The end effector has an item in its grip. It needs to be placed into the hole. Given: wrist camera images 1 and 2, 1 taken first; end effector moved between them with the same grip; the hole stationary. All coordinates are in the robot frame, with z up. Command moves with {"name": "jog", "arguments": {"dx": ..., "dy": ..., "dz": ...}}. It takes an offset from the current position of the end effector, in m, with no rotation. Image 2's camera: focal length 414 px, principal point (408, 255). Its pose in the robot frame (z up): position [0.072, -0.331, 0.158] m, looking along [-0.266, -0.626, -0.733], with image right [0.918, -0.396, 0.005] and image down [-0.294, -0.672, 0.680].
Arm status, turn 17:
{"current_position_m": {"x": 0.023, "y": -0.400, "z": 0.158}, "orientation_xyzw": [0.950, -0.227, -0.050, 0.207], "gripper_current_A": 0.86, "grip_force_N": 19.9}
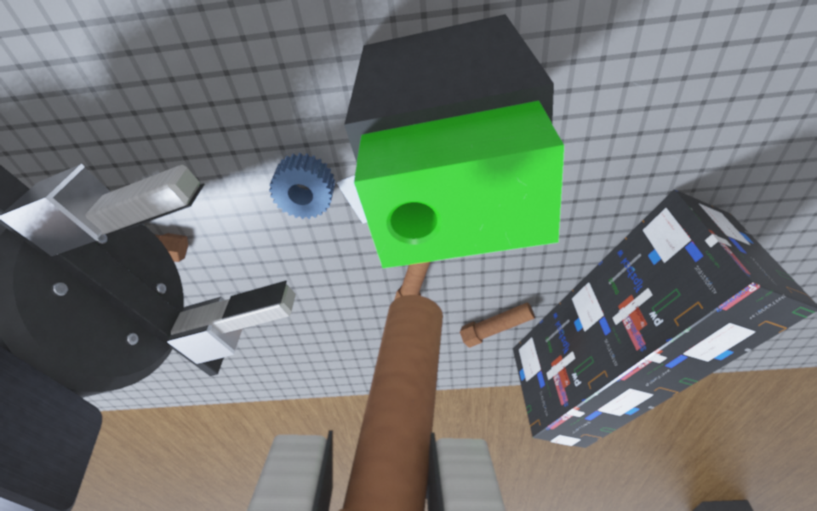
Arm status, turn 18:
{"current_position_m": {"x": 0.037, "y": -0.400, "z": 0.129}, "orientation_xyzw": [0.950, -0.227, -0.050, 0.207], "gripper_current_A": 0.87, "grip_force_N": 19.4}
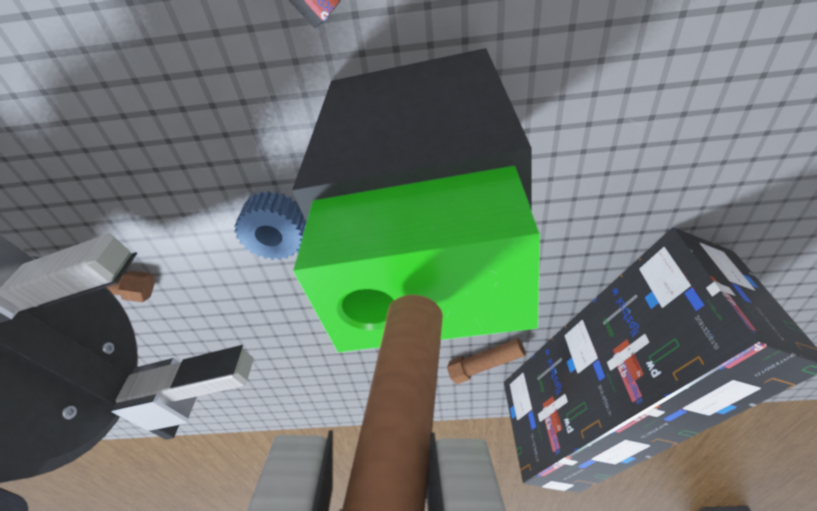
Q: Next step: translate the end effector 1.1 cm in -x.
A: {"name": "jog", "arguments": {"dx": -0.011, "dy": 0.000, "dz": 0.000}}
